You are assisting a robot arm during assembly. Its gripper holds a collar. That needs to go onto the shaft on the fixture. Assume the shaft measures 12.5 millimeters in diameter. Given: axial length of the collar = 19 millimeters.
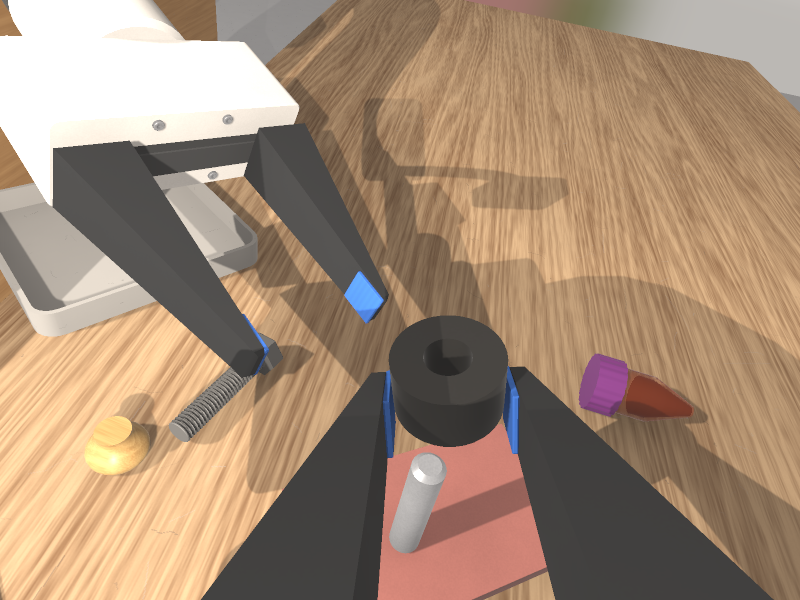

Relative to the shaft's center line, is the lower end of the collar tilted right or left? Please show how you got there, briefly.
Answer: Lower end at (448, 399)
10 mm back along its center line: (448, 378)
If it were straight, that would be at (455, 378)
The difference has a component of 7.3 px left
At about 3.52 px/mm, that's 7.3 / 3.52 = 2.1 mm
Its tail end leans asin(2.1 / 10) = 12° that way, so its lower end points right
Final answer: right
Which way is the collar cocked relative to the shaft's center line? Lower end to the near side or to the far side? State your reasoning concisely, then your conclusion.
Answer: Lower end at (448, 399)
10 mm back along its center line: (448, 378)
If it were straight, that would be at (455, 378)
The difference has a component of 2.1 px to the near side
At about 2.59 px/mm, that's 2.1 / 2.59 = 0.8 mm
Its tail end leans asin(0.8 / 10) = 5° that way, so its lower end points to the far side
Final answer: far side
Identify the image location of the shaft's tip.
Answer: (430, 465)
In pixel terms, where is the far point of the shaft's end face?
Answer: (433, 455)
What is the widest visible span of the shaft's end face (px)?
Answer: 25
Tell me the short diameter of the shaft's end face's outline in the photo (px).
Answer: 21
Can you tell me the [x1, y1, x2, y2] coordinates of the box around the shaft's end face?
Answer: [418, 454, 442, 476]
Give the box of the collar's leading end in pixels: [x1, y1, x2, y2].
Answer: [393, 358, 503, 447]
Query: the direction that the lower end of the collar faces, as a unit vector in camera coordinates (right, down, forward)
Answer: [0.07, 0.74, 0.67]
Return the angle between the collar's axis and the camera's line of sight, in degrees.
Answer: 37
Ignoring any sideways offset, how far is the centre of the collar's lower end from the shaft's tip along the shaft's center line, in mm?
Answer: 35.6 mm
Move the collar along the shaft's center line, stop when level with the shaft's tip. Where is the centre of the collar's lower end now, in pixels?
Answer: (426, 464)
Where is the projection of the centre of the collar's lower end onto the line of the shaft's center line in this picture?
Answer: (452, 400)
